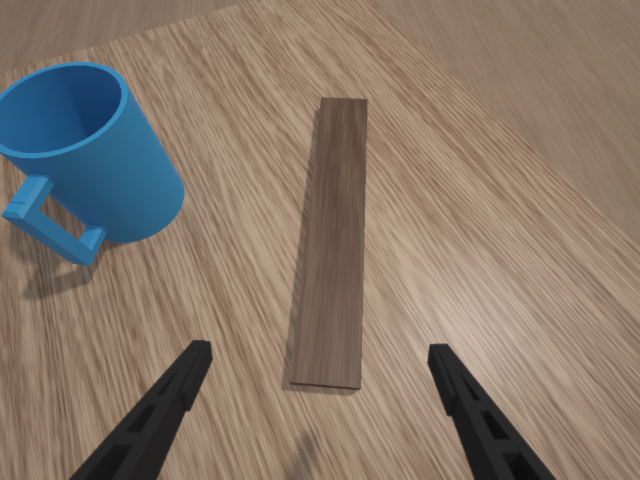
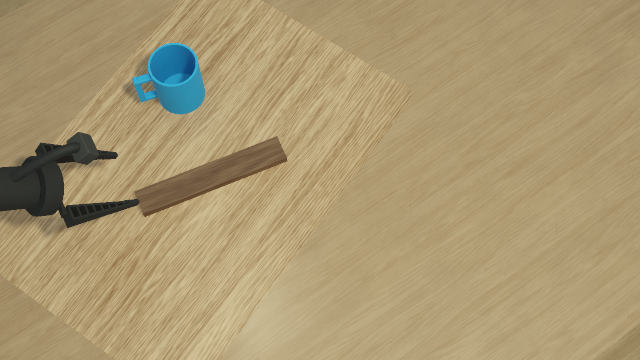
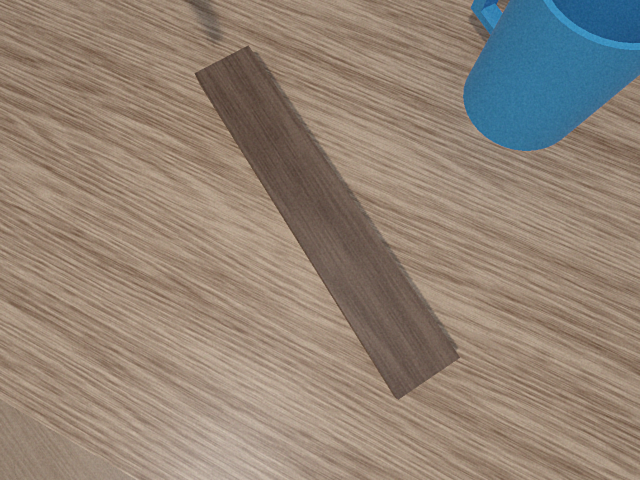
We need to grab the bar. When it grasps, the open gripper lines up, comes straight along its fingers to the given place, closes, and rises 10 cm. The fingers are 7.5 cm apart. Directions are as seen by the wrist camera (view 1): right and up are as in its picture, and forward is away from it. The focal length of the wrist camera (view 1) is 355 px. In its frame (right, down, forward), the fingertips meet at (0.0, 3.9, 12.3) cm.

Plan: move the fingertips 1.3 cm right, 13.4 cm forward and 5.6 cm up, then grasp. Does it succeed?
Yes

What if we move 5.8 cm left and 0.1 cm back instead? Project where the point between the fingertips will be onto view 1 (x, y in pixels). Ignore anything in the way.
(151, 351)

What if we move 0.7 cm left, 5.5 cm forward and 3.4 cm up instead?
(304, 248)
